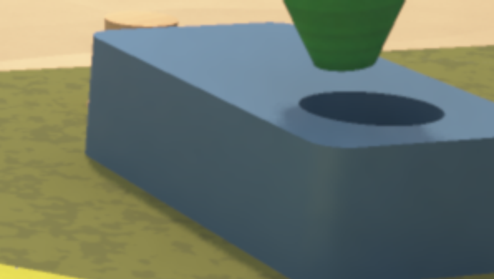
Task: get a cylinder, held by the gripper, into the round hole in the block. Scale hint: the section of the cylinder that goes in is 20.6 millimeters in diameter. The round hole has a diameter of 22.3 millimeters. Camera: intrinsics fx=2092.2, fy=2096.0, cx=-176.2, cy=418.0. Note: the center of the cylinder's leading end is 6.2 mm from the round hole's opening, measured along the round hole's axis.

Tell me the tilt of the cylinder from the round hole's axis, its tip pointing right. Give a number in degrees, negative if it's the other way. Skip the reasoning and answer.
+6
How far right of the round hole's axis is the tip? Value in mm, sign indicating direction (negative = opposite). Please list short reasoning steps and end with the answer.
Tip at (344, 62), round hole at (371, 108)
Gap along the axis ≈ 6.2 mm
Pushed straight in, it lands at (340, 101)
Its miss has a component of 31.6 px left
Scale that way ≈ 6.56 px/mm
Offset = 31.6 / 6.56 = 4.8 mm
So: -4.8
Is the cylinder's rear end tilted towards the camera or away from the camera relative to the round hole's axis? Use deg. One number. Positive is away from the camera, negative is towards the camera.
-5
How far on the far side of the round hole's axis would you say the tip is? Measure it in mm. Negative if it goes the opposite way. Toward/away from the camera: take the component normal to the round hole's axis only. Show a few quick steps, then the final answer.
Tip at (344, 62), round hole at (371, 108)
Gap along the axis ≈ 6.2 mm
Pushed straight in, it lands at (340, 101)
Its miss has a component of 3.8 px away from the camera
Scale that way ≈ 1.48 px/mm
Offset = 3.8 / 1.48 = 2.6 mm
So: +2.6
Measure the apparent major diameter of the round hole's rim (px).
146 px
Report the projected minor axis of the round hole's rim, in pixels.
33 px
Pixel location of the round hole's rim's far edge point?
(372, 92)
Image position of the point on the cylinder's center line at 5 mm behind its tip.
(344, 31)
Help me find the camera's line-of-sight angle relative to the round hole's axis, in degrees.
77 degrees
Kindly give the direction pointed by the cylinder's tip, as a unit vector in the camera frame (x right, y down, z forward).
[0.10, 0.90, 0.43]
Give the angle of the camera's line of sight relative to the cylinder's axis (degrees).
73 degrees
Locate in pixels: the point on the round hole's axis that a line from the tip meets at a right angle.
(376, 68)
